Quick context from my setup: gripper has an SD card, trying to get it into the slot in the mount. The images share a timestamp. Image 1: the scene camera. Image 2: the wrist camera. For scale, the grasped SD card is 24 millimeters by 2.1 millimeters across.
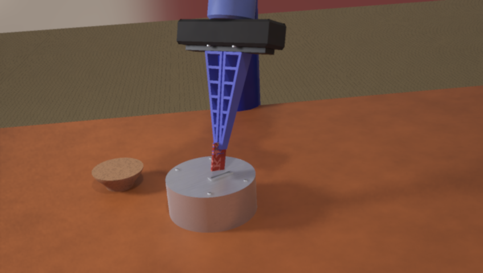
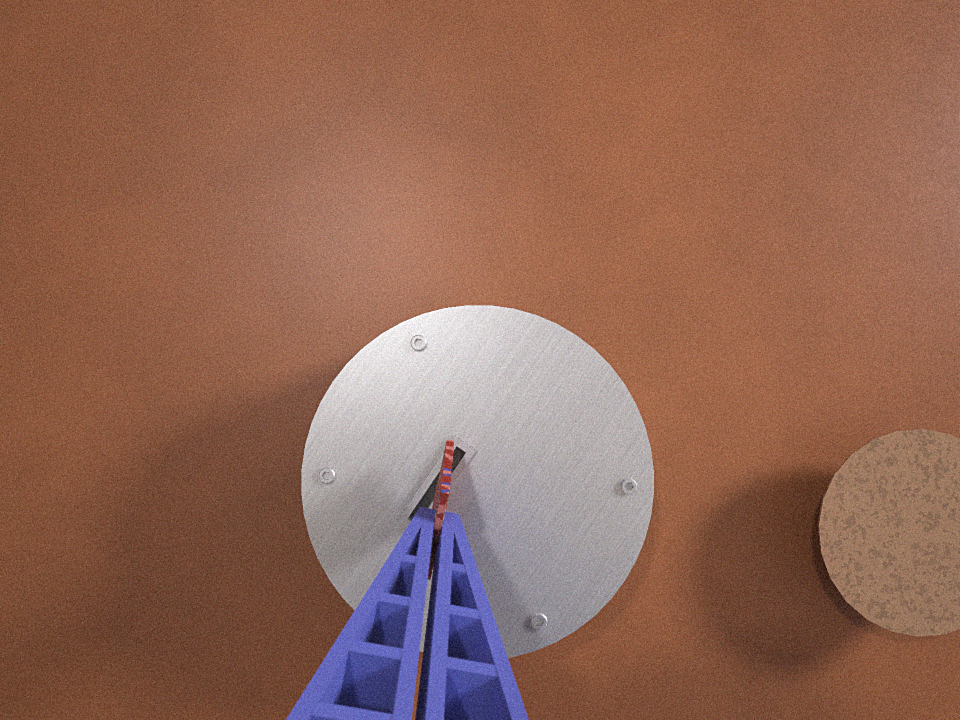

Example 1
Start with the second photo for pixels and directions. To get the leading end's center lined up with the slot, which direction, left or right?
Left

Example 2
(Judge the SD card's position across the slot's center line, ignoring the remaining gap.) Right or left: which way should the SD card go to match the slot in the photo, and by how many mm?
Left, 2 mm

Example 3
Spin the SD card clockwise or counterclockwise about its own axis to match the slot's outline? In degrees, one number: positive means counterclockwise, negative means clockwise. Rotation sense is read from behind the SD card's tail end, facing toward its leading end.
-22

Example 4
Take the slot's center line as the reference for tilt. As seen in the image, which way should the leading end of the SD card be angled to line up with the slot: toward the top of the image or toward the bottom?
bottom

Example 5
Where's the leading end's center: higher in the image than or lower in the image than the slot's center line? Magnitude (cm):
Higher, 0.3 cm

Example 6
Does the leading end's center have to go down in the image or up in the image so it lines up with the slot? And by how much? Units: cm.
Down, 0.3 cm
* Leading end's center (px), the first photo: (217, 170)
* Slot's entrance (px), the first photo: (220, 174)
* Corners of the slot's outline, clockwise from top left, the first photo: (210, 177), (229, 171), (230, 172), (211, 178)
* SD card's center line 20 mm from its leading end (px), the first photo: (219, 152)
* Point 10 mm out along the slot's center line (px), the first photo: (219, 166)
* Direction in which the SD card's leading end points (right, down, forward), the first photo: [-0.08, 0.99, 0.09]
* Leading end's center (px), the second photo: (442, 478)
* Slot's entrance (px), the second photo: (436, 485)
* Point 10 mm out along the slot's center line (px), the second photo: (435, 489)
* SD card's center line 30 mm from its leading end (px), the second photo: (436, 532)
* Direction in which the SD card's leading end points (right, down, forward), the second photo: [-0.01, -0.28, 0.96]
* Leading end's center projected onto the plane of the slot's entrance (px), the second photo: (443, 476)
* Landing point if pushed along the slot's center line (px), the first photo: (218, 175)

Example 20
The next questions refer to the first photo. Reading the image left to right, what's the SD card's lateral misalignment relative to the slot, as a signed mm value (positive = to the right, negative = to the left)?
-3 mm

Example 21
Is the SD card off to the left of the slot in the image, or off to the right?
It's off to the left.

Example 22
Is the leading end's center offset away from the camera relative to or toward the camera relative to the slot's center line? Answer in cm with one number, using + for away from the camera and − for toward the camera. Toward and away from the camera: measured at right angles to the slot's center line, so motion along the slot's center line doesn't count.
-0.2

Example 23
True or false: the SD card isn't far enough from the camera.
True
